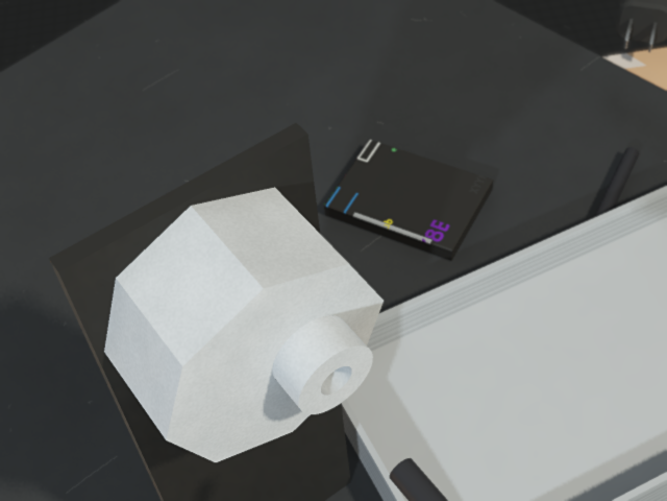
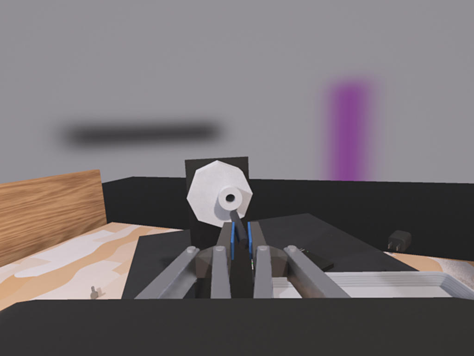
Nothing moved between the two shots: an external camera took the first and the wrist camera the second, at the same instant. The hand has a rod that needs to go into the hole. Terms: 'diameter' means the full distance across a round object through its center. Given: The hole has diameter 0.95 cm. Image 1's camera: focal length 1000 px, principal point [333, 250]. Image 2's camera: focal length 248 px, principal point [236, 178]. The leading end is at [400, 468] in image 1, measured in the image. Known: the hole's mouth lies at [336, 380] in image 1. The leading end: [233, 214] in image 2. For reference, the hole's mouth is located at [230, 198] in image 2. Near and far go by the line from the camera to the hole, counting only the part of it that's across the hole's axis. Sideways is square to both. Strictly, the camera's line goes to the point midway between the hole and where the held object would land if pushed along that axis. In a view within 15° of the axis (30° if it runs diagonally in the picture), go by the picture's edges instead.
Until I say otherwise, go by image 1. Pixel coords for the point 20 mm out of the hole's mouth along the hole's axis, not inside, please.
[386, 438]

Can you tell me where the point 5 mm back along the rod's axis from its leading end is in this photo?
[414, 484]

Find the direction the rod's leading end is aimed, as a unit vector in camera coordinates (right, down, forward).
[-0.59, -0.60, 0.54]

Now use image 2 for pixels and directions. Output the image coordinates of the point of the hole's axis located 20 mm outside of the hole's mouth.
[232, 204]

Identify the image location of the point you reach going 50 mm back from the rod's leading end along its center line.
[242, 237]

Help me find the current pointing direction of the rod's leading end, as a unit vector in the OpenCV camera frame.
[-0.12, -0.16, 0.98]

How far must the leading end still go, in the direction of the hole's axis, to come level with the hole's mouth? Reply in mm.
25.2 mm

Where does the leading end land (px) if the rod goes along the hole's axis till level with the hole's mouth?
[230, 206]

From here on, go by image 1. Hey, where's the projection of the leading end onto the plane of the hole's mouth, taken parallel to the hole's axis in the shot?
[338, 395]

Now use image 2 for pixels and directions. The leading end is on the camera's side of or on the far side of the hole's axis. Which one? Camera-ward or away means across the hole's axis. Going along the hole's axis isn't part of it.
Far side

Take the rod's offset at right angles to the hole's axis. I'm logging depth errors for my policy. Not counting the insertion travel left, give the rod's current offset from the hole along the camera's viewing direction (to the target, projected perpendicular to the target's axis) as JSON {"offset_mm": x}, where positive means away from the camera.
{"offset_mm": 6.8}

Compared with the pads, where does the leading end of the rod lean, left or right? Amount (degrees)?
Left, 8°

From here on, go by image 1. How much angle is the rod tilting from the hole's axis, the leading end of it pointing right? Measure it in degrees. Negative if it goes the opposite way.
0

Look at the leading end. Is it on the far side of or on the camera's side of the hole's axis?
Far side
